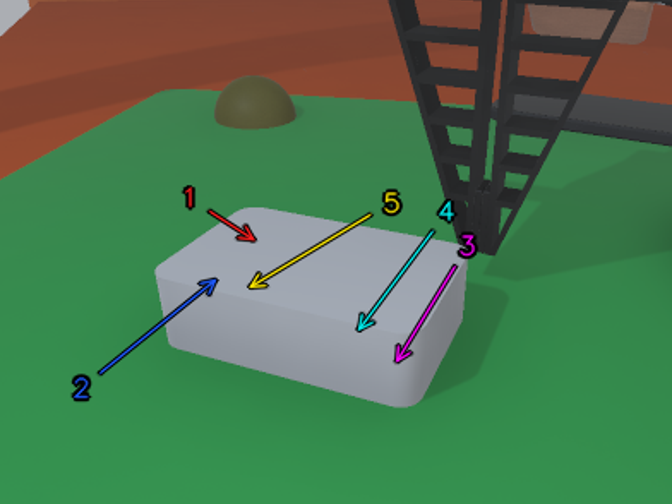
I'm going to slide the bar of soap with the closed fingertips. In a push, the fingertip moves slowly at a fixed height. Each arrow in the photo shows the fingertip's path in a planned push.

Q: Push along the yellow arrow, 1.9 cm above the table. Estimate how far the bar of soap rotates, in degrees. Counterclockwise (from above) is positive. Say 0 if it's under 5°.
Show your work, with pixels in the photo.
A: The push goes from (370, 214) to (250, 286).
In the photo, it goes mostly left.
The center of mass is at (318, 294). Projected to the push's height, it's at (318, 278).
The push's line passes above the center of mass.
Pushing left, above the center of mass, turns it counterclockwise.
Answer: 23
